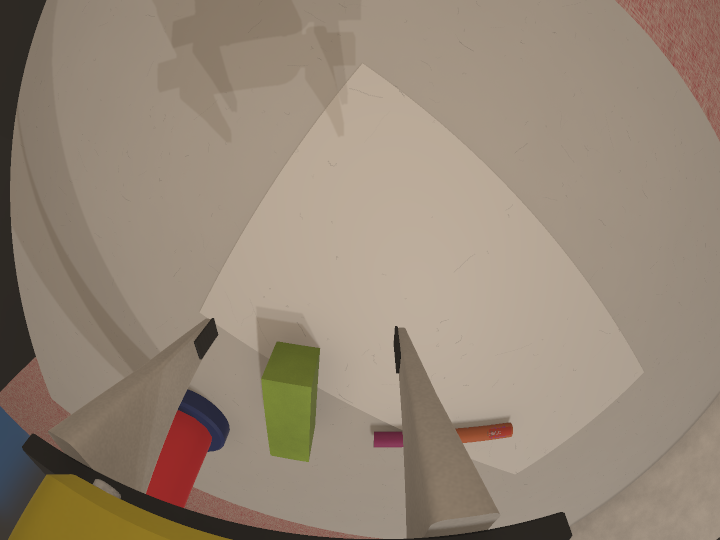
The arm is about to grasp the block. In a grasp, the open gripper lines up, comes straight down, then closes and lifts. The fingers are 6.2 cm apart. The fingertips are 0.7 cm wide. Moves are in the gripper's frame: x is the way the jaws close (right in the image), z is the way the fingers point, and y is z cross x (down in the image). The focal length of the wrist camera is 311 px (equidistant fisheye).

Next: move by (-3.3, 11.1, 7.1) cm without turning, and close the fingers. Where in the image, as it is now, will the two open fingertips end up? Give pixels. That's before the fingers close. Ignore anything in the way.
(250, 391) and (331, 399)

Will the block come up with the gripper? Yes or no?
Yes

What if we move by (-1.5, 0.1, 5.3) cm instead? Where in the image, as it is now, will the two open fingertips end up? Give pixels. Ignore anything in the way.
(234, 268) and (355, 271)

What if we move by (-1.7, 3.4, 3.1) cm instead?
(226, 345) and (349, 353)

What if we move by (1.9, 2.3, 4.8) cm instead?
(299, 313) and (422, 316)

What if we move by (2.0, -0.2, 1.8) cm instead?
(280, 299) and (442, 303)

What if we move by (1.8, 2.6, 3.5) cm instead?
(292, 332) and (423, 335)

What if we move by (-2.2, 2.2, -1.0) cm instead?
(173, 380) and (327, 400)

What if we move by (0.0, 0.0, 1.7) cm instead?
(234, 302) and (391, 308)

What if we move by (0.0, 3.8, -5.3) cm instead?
(194, 509) and (391, 537)
